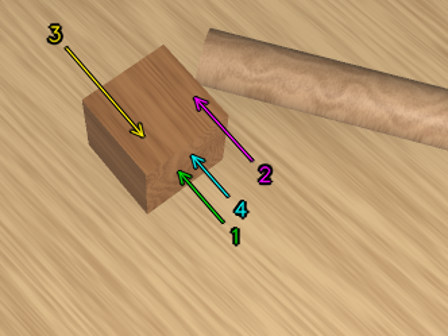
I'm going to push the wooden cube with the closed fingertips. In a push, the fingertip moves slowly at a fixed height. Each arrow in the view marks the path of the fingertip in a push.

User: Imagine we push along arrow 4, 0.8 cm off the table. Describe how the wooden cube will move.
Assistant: It slides, and turns counterclockwise by about 25° (seen from above).
